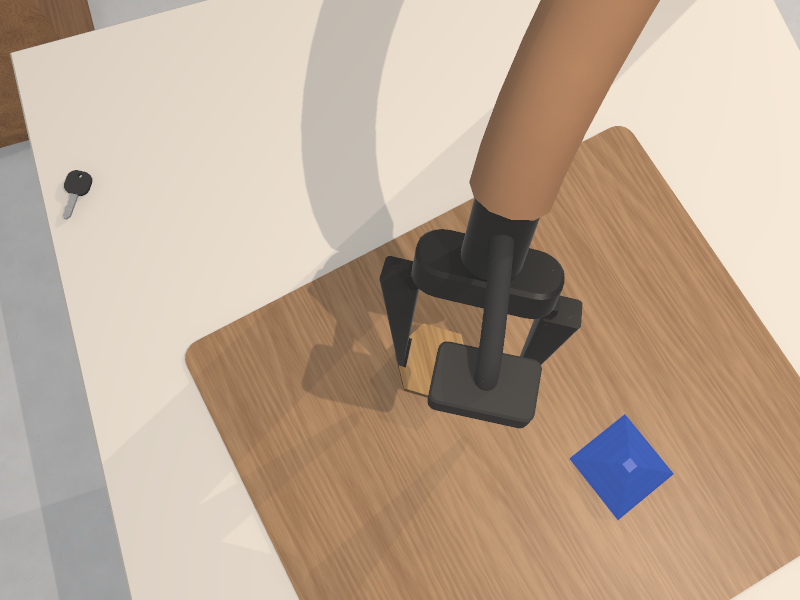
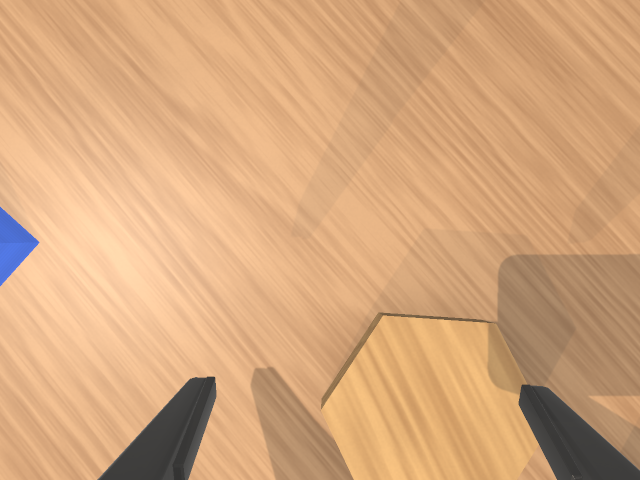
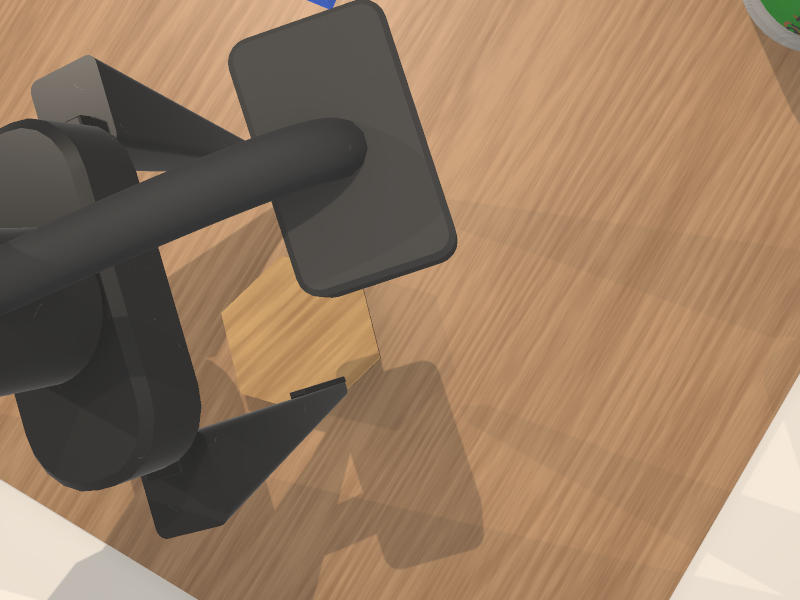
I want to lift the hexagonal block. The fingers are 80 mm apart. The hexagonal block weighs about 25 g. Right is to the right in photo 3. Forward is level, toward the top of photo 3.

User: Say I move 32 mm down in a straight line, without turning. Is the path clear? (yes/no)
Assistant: no
